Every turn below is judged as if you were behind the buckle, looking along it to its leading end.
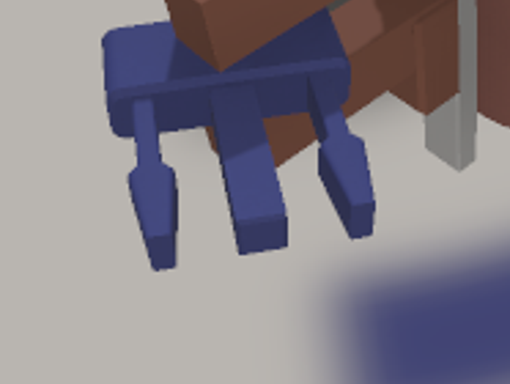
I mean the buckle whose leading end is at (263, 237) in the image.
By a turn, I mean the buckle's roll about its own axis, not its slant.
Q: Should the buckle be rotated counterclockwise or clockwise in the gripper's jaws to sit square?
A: Clockwise
